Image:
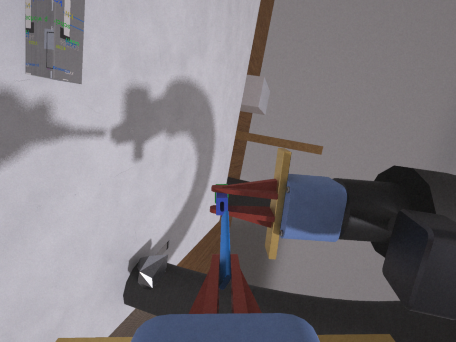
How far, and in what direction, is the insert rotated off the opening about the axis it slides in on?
29 degrees clockwise

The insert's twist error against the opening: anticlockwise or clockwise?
The twist error is clockwise.

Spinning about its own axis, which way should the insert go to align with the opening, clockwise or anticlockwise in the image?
It should go anticlockwise.

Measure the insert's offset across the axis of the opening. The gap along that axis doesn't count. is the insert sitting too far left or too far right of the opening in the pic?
too far right

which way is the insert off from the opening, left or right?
right

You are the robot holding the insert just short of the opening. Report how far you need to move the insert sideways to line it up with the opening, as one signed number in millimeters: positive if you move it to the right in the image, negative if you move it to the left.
-2 mm

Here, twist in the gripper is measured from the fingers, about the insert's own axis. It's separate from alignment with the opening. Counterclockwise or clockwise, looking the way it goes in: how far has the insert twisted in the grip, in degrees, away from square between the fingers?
clockwise, 29 degrees

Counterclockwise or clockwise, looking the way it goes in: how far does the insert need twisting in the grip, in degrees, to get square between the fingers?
counterclockwise, 29 degrees
